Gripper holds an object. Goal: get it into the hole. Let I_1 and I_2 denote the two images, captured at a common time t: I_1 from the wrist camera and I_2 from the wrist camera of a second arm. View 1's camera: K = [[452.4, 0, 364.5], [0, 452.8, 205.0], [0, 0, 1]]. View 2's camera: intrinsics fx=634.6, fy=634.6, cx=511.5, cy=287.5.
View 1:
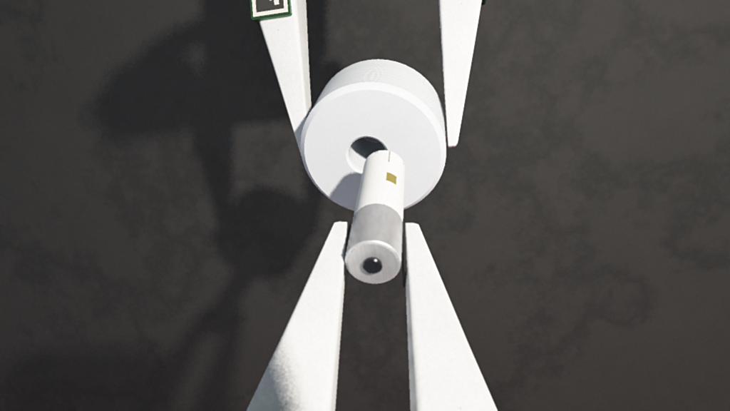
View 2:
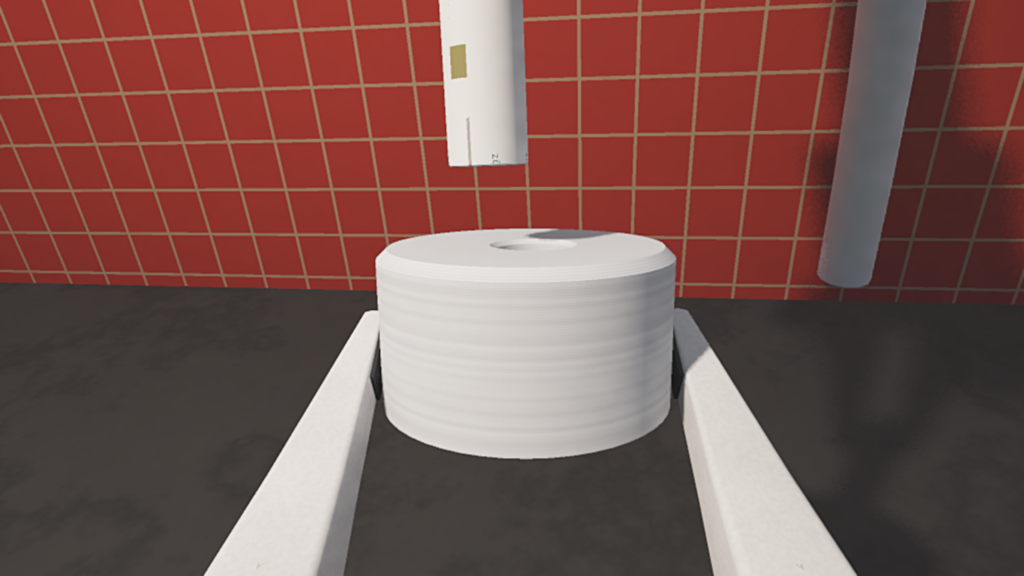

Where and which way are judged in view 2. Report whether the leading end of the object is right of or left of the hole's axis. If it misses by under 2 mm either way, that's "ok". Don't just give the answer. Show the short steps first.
Leading end at [488, 165], hole at [533, 244]
Gap along the axis ≈ 14.7 mm
Pushed straight in, it lands at [490, 246]
Its miss has a component of 43.0 px left
Scale that way ≈ 5.33 px/mm
Offset = 43.0 / 5.33 = 8.1 mm
So: Left
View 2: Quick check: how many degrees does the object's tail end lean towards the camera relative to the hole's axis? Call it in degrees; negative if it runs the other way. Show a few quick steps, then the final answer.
Leading end at [488, 165]
20 mm back along its center line: [483, 49]
If it were straight, that would be at [486, 49]
The difference has a component of 0.1 px away from the camera
At about 0.97 px/mm, that's 0.1 / 0.97 = 0.1 mm
Its tail end leans asin(0.1 / 20) = 0° that way
So: 0
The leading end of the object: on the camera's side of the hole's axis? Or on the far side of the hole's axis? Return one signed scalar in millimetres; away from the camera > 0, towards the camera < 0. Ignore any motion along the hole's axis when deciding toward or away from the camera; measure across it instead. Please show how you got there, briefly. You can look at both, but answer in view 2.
View 2: leading end at [488, 165], hole at [533, 244]
View 1: leading end at [384, 168], hole at [367, 156]
Let g be the gap along the axis, d the offset away from view 2's camera, and s the offset to the right in view 2
s ≈ -8.1 mm
In view 2 it looks 14.3 mm out along the axis: 0.99 g + 0.13 d = 14.3
In view 1 it looks 2.7 mm out along the axis: 0.47 g + 0.81 d + 0.34 s = 2.7
Solving: g = 14.7 mm, d = -1.8 mm
So: -1.8
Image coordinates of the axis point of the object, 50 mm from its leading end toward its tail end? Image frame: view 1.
[372, 263]
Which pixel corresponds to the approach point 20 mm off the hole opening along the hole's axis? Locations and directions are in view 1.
[360, 183]
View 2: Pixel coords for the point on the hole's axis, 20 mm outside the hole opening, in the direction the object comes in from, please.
[532, 135]
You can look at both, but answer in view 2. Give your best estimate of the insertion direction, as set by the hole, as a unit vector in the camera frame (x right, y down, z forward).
[0.01, 0.98, 0.20]
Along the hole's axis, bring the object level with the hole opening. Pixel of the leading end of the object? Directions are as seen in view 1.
[387, 149]
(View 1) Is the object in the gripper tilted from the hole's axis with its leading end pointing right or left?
Left
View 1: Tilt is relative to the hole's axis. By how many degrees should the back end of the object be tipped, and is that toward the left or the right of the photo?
2°, toward the left.
